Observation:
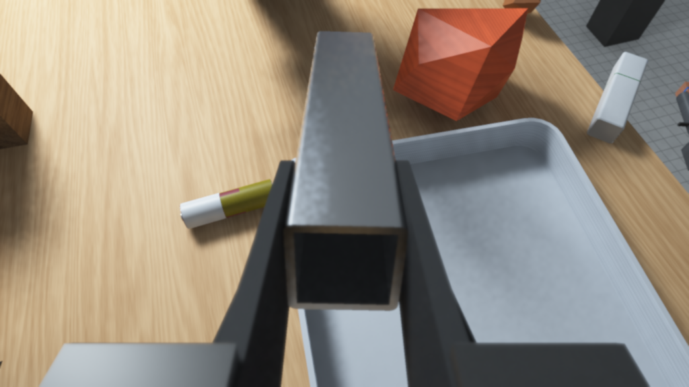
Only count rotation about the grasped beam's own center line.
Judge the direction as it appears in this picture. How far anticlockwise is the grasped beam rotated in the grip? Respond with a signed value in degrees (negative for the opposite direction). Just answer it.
-2
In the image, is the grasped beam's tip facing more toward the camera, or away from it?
away
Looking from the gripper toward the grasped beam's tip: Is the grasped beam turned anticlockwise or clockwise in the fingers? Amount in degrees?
2° clockwise
